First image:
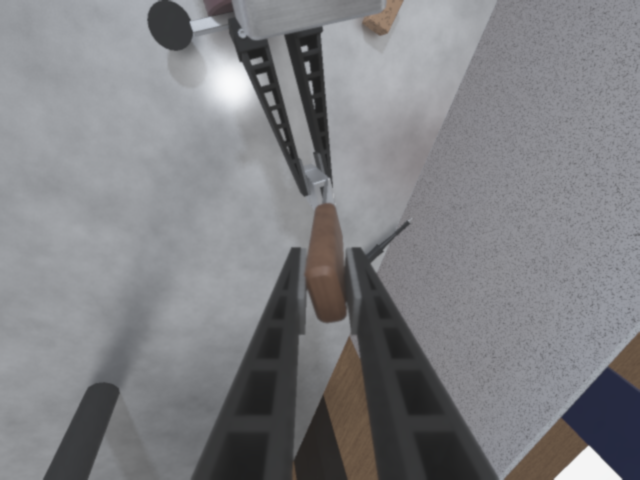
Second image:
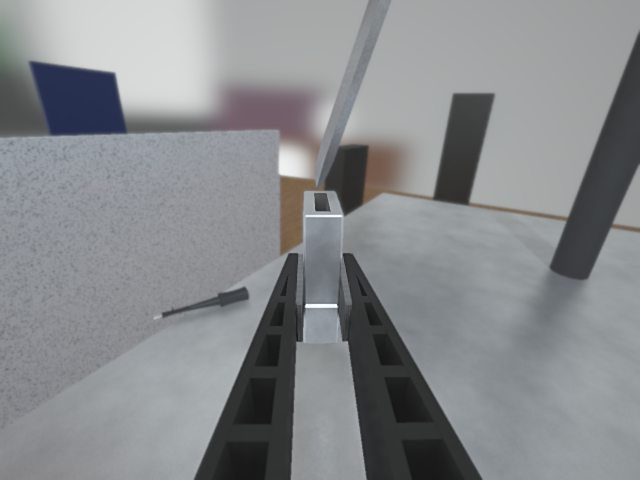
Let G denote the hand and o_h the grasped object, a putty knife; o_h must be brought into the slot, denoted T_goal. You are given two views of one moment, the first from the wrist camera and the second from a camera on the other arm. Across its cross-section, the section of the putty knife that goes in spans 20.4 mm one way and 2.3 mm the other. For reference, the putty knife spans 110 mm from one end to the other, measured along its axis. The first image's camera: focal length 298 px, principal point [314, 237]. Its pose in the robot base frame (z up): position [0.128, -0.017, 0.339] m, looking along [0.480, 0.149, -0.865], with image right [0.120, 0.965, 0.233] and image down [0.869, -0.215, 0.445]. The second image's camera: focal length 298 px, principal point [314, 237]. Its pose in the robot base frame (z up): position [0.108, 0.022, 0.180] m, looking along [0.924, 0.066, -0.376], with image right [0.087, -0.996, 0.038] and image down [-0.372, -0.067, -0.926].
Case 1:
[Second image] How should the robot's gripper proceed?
Tilt the putty knife's rear end 18° to the left and 4° further from the camera, pivoting on its tip. Move the putty knife 1 mm to the right and 9 mm further from the camera. Then guide it straight in.
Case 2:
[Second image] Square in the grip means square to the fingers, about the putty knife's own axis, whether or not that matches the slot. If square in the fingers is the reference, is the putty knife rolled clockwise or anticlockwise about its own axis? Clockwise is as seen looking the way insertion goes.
anticlockwise
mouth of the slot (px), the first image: [326, 201]
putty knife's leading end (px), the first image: [330, 192]
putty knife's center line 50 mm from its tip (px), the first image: [329, 223]
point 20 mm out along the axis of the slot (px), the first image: [335, 211]
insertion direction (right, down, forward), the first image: [-0.26, -0.43, 0.87]
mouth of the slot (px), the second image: [321, 201]
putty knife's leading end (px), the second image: [317, 178]
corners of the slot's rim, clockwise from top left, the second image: [314, 193], [326, 193], [330, 211], [315, 211]
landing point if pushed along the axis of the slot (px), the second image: [316, 209]
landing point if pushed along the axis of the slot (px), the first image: [326, 188]
